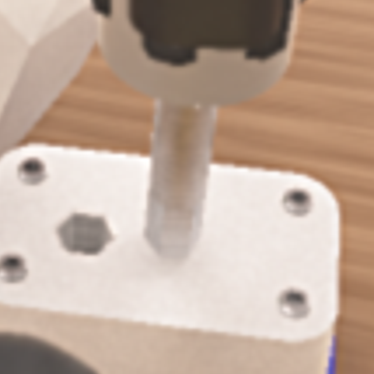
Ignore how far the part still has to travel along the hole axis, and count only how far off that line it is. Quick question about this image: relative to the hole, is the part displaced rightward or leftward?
It's displaced rightward.
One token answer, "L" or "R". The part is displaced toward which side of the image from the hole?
R
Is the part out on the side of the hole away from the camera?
No
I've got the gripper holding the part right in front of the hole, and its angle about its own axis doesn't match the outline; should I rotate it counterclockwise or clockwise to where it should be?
Rotate it 9° clockwise.
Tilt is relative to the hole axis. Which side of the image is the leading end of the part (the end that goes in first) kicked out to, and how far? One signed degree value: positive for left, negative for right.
2°
